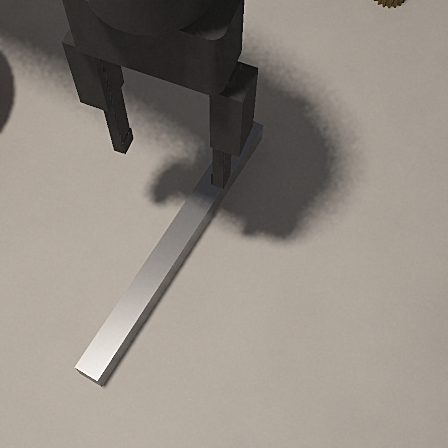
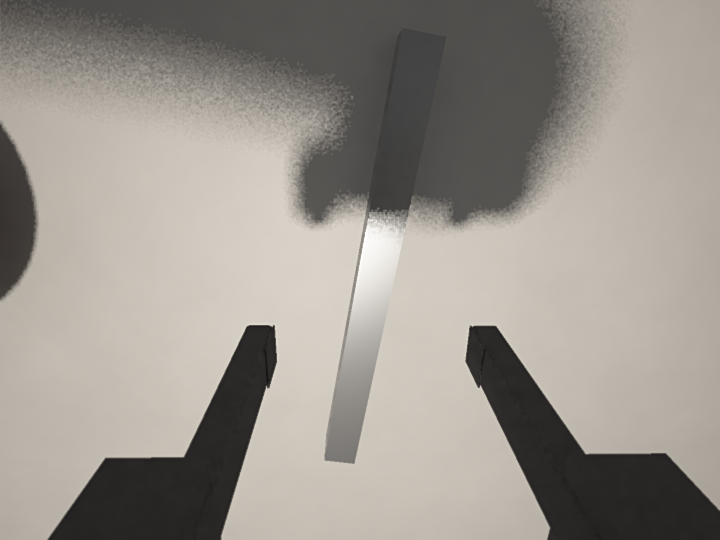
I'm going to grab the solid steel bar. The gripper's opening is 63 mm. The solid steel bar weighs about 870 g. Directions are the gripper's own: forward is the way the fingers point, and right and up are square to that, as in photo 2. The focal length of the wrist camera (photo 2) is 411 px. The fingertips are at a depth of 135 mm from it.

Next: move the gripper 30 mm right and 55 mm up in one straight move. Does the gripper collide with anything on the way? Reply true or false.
false
